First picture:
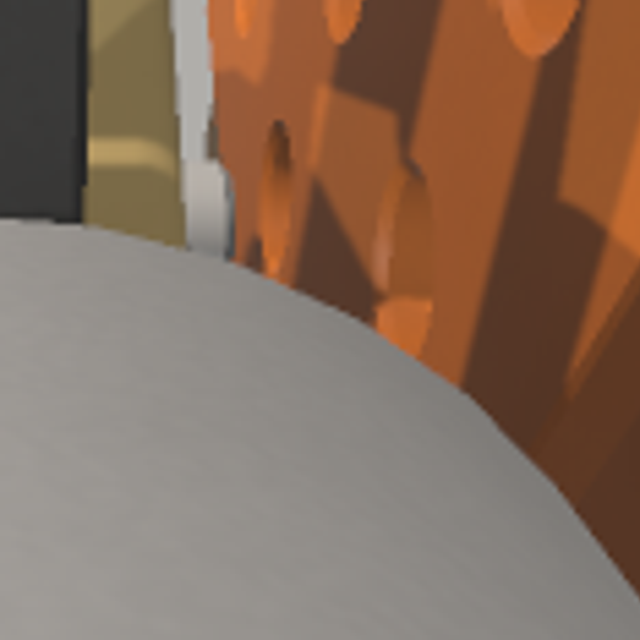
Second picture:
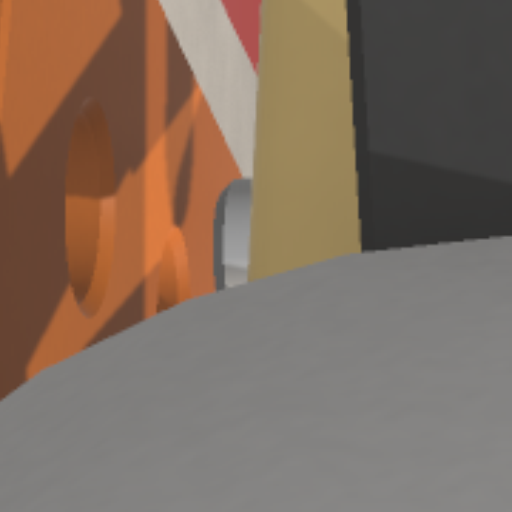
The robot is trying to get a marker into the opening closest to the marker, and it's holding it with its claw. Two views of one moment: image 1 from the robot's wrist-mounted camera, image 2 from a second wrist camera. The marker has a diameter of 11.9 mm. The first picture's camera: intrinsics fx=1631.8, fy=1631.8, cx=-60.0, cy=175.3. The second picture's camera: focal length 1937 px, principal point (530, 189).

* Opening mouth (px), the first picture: (275, 195)
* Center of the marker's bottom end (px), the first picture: (226, 224)
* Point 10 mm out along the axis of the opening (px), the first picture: (164, 191)
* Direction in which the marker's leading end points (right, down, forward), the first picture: [1.00, 0.00, -0.01]
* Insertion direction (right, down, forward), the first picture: [1.00, 0.04, 0.00]
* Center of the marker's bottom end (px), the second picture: (224, 254)
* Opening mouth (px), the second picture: (174, 315)
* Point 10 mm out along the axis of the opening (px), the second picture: (302, 316)
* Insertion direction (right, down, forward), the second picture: [-1.00, -0.01, 0.00]
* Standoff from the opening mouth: 3.6 mm
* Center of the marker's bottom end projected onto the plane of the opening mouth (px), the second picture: (179, 254)
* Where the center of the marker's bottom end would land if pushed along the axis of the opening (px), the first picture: (264, 225)
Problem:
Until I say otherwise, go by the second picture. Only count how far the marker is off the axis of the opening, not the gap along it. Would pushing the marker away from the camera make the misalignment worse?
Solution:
Yes
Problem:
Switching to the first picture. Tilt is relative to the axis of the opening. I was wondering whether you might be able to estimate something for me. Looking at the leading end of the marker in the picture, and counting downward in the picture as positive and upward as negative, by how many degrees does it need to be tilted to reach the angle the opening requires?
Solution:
+2°
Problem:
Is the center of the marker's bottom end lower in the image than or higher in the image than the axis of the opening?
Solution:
Lower
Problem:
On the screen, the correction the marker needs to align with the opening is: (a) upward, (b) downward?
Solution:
(a) upward
